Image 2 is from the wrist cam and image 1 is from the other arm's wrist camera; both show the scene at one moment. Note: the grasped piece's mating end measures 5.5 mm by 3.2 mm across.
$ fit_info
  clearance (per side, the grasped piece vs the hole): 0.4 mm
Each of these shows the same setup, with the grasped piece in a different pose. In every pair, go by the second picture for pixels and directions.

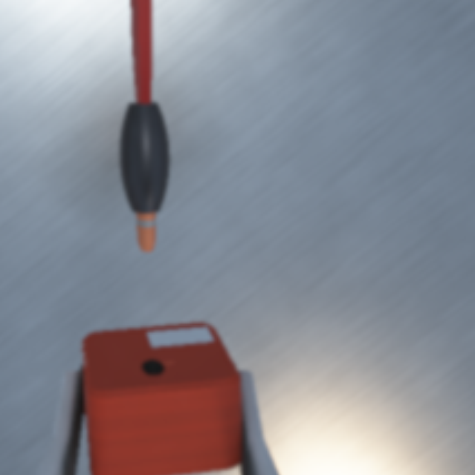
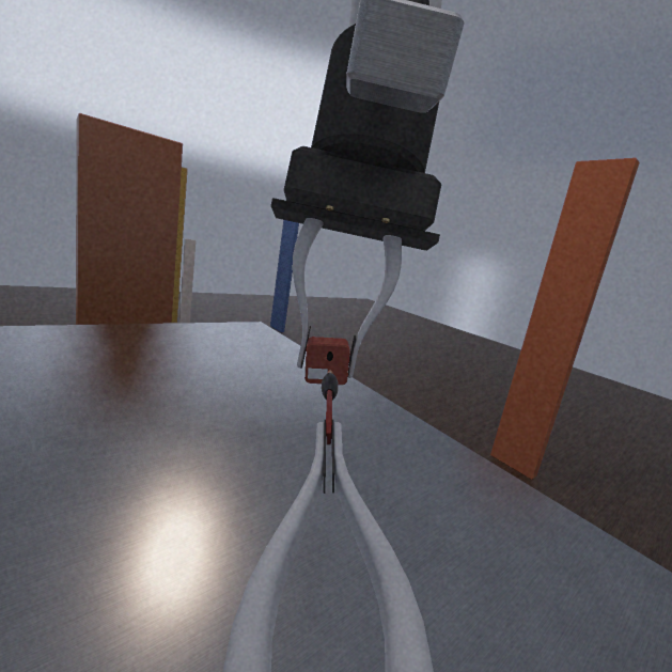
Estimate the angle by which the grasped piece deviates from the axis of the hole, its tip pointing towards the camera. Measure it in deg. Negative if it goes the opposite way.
3
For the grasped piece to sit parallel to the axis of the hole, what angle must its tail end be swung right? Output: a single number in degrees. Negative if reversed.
1
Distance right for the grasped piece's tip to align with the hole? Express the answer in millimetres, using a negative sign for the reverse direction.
0
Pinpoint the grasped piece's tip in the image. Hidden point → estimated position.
[330, 373]
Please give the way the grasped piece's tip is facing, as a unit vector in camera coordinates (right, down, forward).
[-0.01, -0.25, 0.97]

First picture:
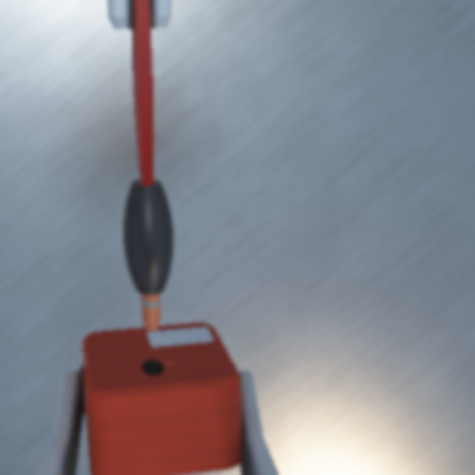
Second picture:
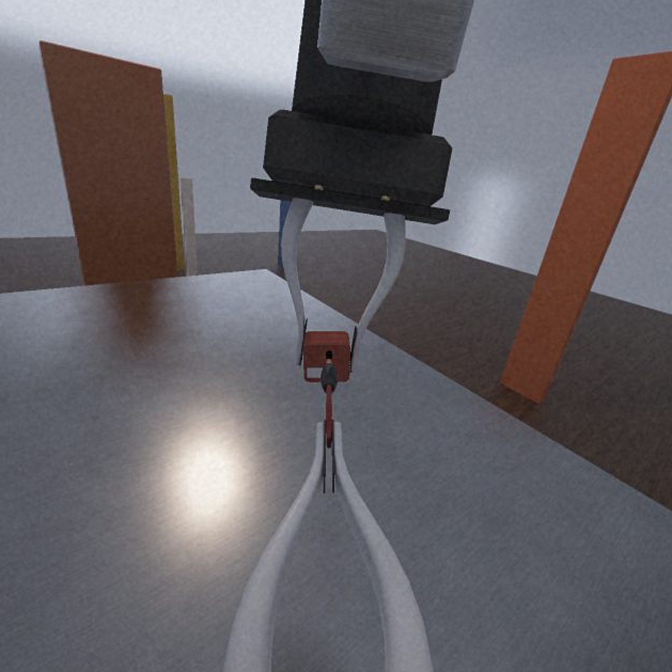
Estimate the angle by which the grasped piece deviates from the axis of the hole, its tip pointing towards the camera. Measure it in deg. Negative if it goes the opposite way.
0
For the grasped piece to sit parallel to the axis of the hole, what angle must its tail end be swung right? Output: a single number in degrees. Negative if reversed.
0
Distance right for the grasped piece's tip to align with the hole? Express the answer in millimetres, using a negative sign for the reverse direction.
0
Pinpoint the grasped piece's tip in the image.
[329, 361]
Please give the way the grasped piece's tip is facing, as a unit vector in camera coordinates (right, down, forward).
[-0.02, -0.39, 0.92]

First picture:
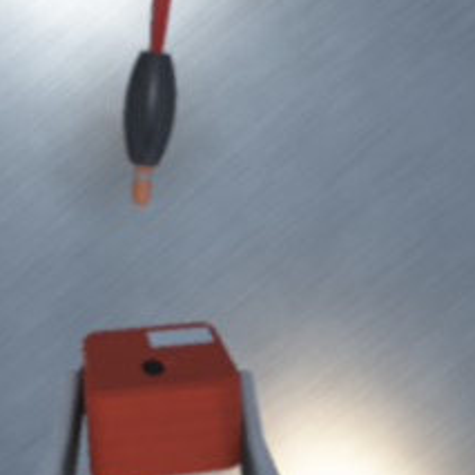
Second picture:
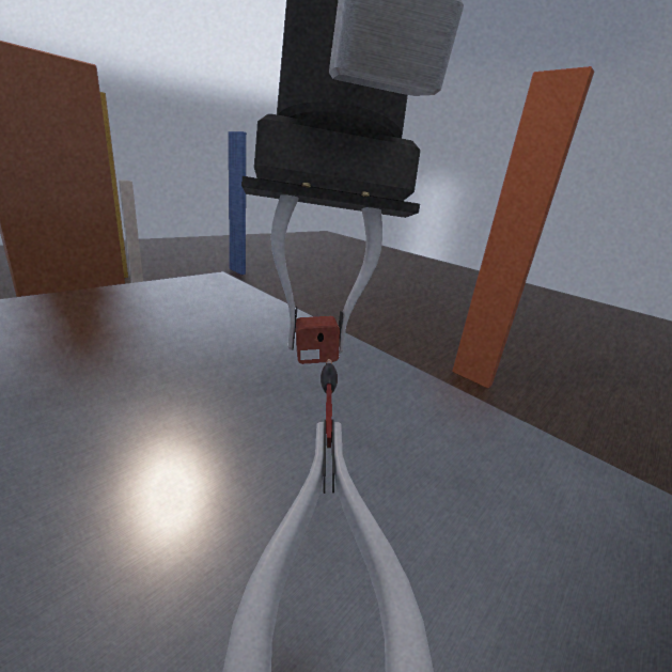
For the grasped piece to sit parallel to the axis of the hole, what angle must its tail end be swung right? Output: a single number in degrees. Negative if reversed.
8
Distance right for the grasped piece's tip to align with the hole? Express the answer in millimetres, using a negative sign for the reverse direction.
-1
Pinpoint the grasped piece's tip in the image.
[329, 361]
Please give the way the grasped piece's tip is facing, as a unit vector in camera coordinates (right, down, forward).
[-0.02, -0.39, 0.92]

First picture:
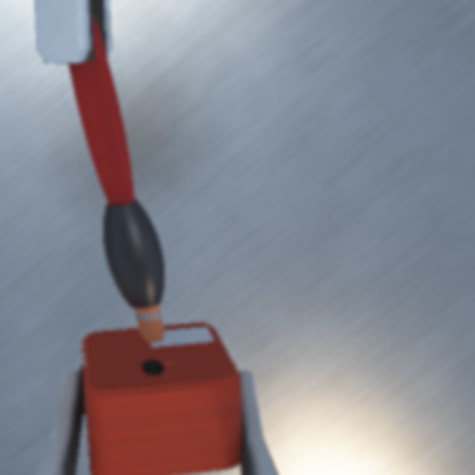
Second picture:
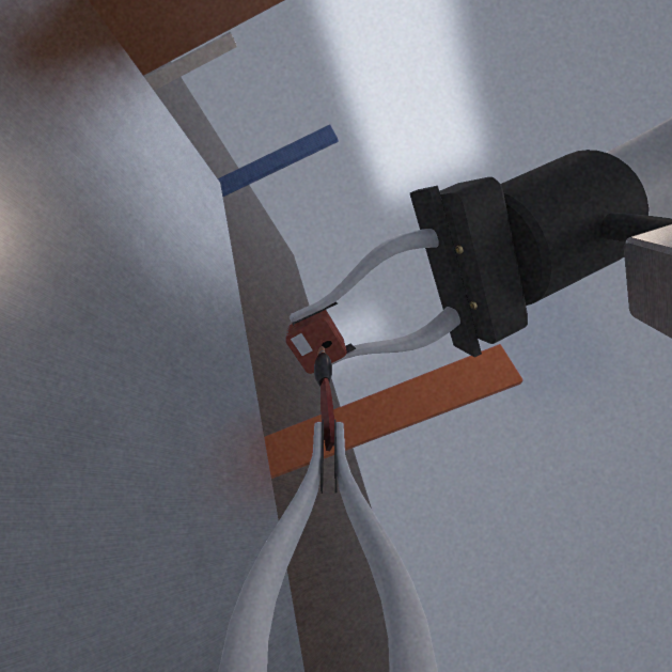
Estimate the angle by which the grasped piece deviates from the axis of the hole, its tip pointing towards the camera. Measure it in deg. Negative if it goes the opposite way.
11
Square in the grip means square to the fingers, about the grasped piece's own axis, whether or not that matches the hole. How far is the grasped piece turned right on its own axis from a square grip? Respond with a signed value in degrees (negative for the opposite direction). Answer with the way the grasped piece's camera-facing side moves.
21
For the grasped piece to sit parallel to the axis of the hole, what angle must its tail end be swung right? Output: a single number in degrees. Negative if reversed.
-1
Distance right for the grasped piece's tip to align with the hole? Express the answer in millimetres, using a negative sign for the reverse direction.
3
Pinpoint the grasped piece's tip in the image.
[321, 349]
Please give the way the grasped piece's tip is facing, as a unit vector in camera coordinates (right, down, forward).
[-0.09, -0.53, 0.84]

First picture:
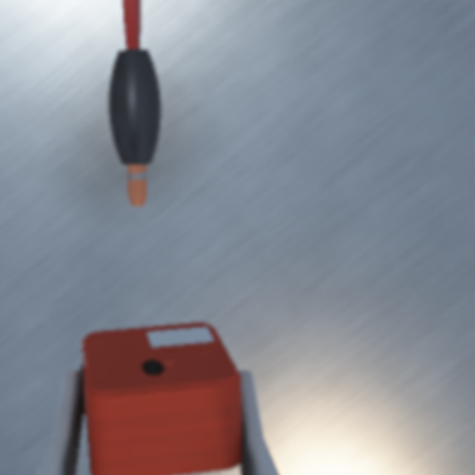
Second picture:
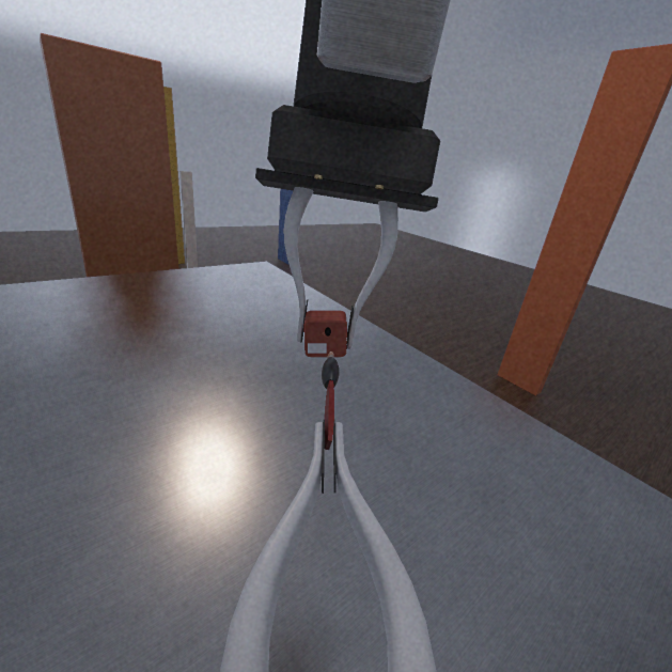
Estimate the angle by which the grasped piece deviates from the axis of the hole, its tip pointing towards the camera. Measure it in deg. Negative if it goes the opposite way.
5
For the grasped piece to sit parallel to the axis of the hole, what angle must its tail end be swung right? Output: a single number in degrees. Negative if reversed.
1
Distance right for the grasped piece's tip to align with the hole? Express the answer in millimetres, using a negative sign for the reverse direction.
-2
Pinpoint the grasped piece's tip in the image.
[330, 354]
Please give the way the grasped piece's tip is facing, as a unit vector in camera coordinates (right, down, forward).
[0.00, -0.47, 0.88]

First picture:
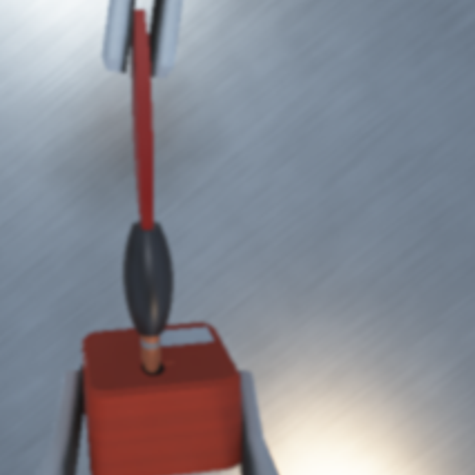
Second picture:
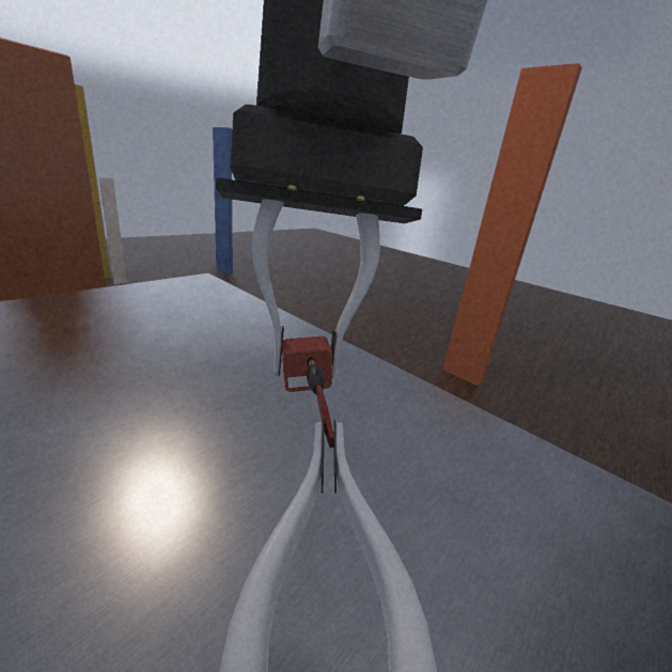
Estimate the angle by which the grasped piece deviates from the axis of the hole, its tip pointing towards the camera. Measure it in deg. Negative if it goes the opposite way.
0
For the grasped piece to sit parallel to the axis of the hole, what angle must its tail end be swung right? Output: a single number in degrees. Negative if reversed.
0
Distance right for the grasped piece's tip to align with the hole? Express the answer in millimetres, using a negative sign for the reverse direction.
0
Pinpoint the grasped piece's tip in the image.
[311, 362]
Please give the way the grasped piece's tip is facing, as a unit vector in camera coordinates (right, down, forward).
[-0.19, -0.38, 0.90]
